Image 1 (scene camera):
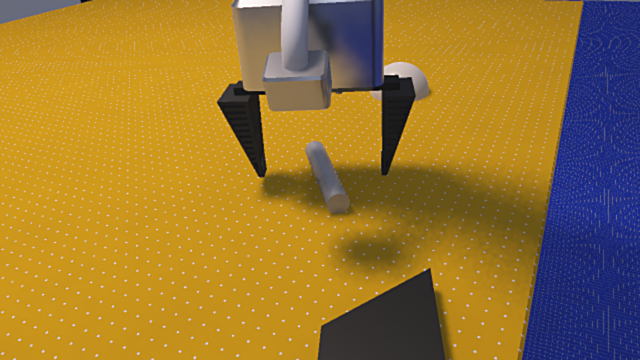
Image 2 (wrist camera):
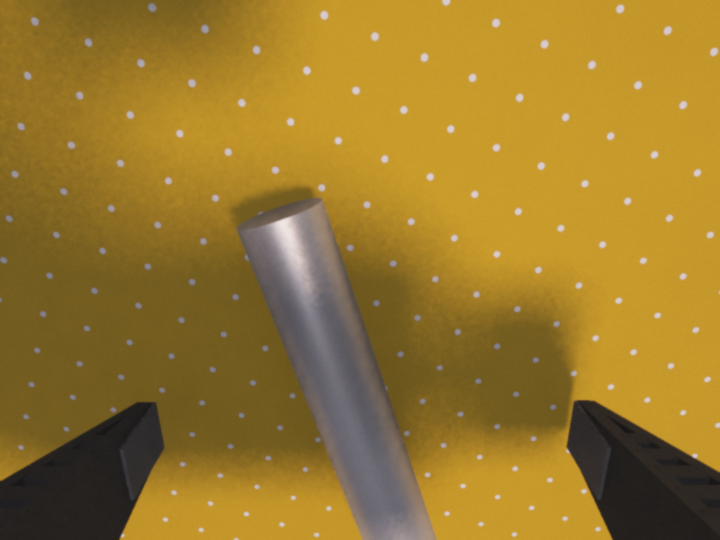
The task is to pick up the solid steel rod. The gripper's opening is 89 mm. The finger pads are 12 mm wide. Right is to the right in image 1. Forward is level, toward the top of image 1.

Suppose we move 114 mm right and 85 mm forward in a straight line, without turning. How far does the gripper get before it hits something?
About 37 mm
